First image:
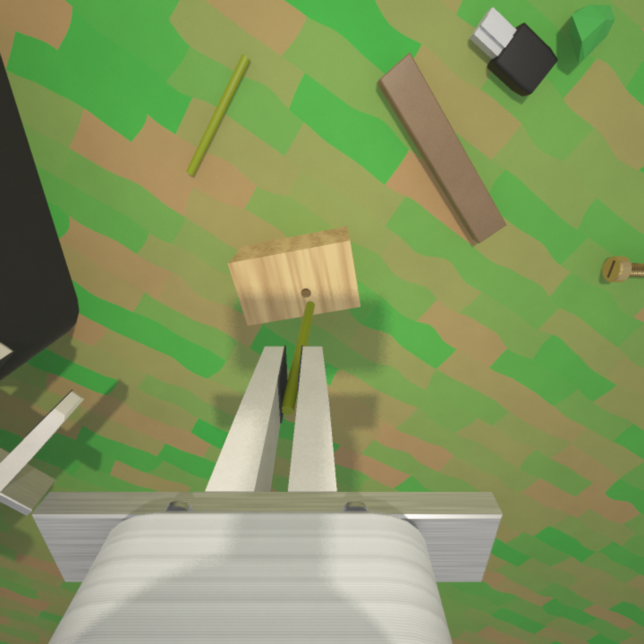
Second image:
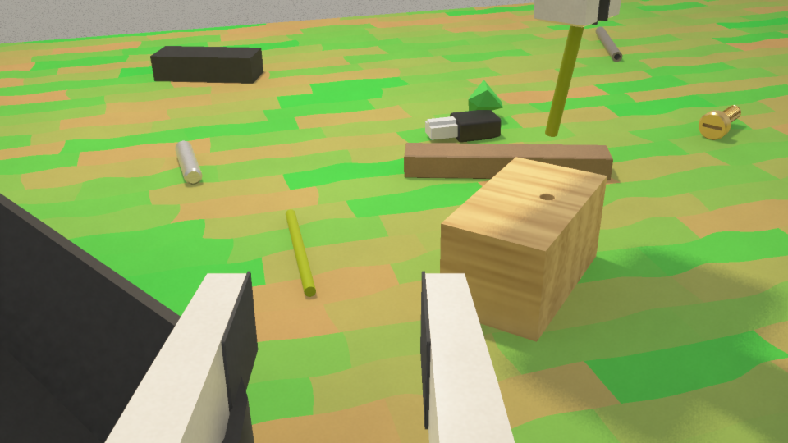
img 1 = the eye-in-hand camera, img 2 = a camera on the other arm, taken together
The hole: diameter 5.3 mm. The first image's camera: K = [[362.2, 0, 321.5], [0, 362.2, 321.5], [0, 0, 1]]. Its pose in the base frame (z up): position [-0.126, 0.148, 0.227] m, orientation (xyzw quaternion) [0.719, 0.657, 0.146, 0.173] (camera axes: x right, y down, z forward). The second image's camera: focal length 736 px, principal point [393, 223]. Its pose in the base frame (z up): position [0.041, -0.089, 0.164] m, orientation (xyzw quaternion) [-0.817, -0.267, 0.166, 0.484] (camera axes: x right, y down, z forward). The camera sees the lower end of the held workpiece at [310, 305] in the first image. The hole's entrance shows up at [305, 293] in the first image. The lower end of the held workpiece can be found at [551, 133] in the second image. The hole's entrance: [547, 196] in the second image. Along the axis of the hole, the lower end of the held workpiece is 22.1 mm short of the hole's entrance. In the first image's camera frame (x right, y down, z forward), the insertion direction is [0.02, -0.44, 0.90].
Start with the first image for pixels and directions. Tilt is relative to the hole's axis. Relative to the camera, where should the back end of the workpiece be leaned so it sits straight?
Toward the camera

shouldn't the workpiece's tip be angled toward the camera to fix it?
no

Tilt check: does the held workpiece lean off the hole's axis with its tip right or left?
right

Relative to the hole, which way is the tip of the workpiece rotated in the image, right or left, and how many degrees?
Right, 3 degrees

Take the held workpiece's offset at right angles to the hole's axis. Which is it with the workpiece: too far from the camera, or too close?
Too close to the camera, 3.2 mm.
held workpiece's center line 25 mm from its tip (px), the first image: [303, 338]
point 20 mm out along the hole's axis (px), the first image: [303, 308]
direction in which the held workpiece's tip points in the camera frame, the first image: [0.10, -0.60, 0.80]
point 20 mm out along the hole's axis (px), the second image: [552, 144]
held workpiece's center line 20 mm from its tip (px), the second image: [563, 81]
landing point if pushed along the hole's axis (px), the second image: [545, 191]
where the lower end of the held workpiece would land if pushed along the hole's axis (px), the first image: [312, 288]

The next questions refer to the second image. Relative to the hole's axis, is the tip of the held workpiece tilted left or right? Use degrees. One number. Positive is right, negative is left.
-7

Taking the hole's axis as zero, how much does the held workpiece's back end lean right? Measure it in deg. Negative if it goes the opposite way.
7
